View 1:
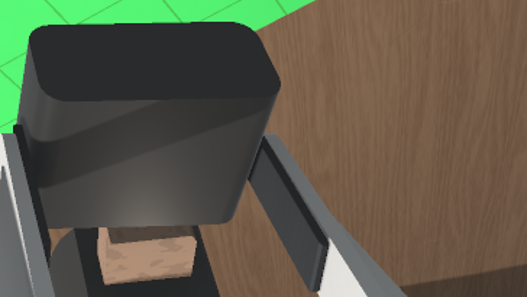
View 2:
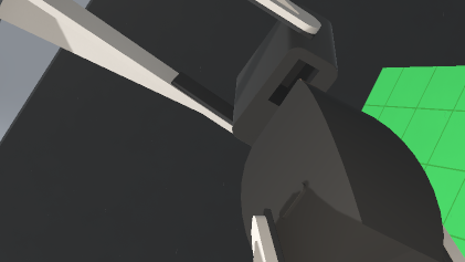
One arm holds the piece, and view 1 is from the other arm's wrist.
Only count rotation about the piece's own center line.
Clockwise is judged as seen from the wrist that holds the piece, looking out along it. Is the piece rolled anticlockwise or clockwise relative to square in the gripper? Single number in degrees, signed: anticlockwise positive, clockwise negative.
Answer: -28
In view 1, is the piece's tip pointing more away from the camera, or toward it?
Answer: Toward
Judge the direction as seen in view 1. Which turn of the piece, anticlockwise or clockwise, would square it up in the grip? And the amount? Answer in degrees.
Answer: Clockwise, 28 degrees
